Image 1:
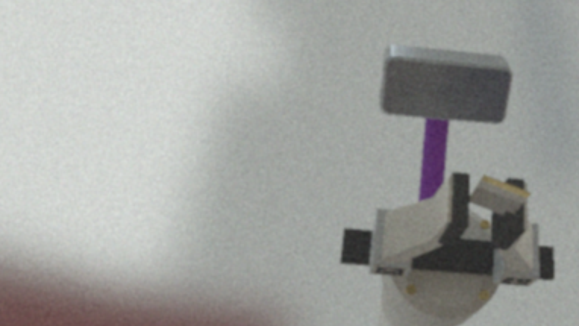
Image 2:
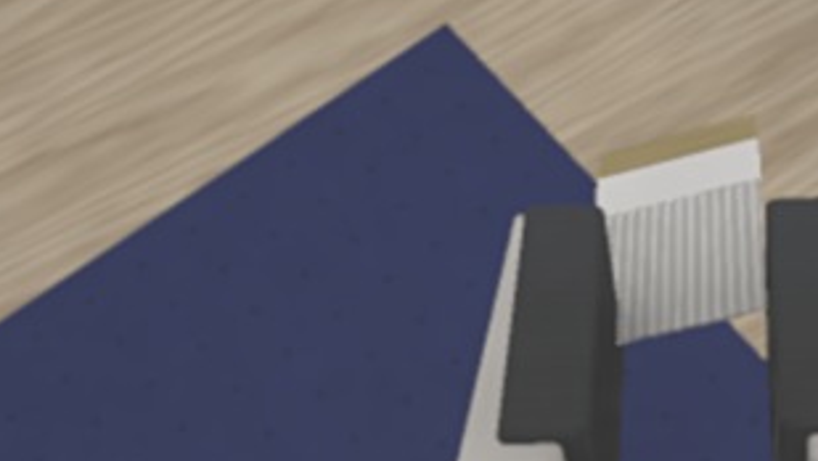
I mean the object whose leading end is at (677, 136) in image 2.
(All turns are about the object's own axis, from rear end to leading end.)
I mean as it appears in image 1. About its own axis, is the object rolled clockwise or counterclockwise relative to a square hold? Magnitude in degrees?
16° clockwise
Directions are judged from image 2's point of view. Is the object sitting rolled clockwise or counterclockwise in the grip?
counterclockwise
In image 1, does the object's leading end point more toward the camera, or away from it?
toward
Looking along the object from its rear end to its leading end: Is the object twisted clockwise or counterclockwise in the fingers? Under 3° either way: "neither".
counterclockwise
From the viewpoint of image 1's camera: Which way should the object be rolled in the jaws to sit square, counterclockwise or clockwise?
counterclockwise
